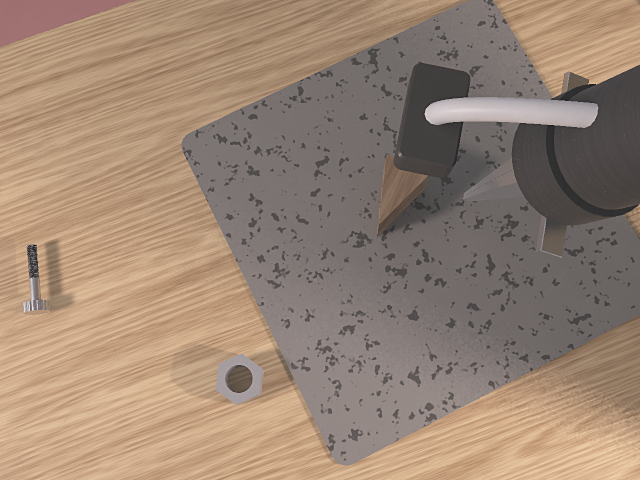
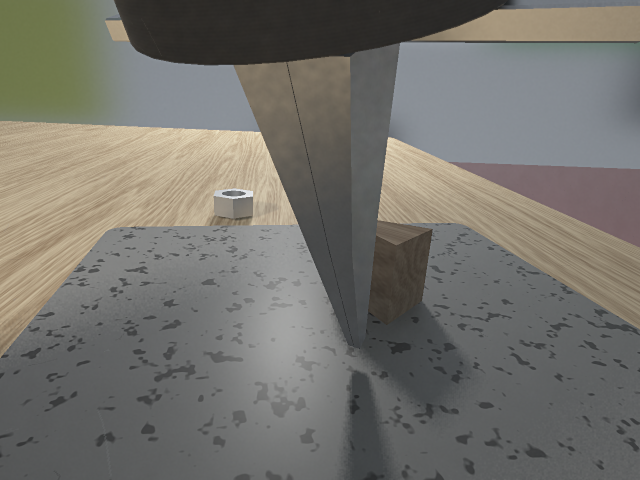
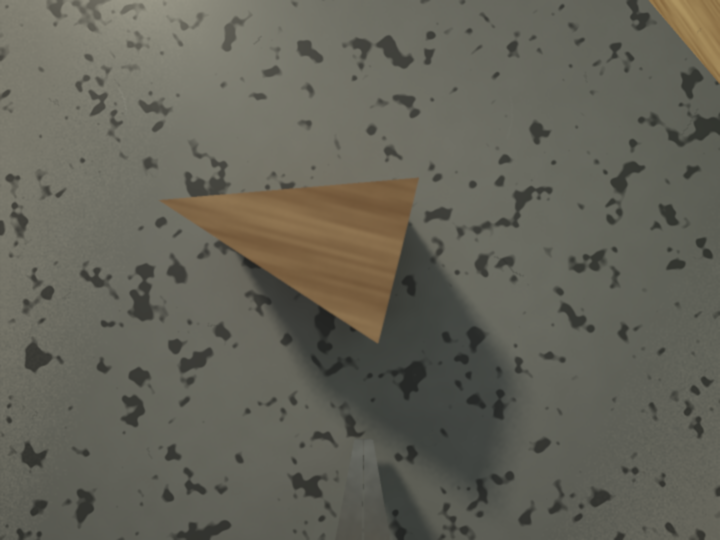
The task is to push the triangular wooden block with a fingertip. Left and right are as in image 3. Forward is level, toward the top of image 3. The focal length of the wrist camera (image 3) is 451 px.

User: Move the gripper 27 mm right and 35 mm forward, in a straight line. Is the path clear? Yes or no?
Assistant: Yes

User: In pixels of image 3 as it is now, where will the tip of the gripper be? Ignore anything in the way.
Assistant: [460, 317]

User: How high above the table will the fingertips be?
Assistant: 7 mm
